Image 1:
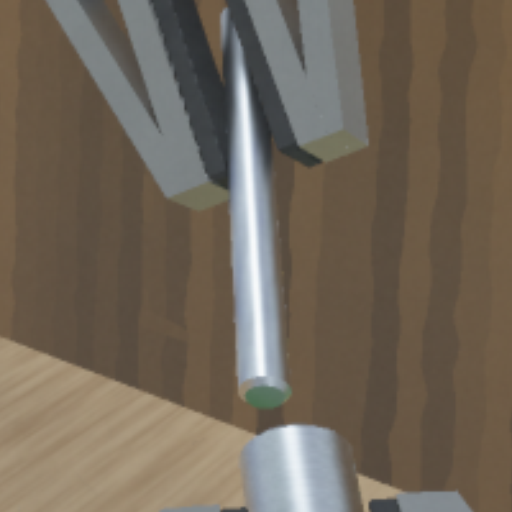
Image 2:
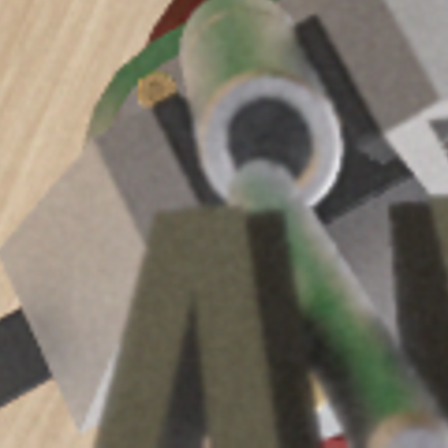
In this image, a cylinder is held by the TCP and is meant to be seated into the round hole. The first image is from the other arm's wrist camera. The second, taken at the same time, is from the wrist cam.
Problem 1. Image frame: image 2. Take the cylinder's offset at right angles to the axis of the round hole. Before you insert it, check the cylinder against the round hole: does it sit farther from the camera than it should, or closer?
Farther
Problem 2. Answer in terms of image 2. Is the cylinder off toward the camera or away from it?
away
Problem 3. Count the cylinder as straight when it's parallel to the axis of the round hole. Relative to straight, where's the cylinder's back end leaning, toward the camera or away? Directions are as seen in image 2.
It's leaning toward the camera.
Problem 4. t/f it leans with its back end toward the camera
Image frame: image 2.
true
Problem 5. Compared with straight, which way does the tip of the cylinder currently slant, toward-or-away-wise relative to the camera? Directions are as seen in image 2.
Away from the camera
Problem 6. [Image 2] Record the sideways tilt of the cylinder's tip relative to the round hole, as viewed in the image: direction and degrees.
Left, 4°
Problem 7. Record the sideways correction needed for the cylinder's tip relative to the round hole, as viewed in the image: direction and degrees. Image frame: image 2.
Right, 4°
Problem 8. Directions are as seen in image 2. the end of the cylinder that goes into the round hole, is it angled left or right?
left
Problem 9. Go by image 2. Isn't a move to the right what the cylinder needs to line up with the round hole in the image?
Yes
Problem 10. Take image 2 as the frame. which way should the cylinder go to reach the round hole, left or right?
right
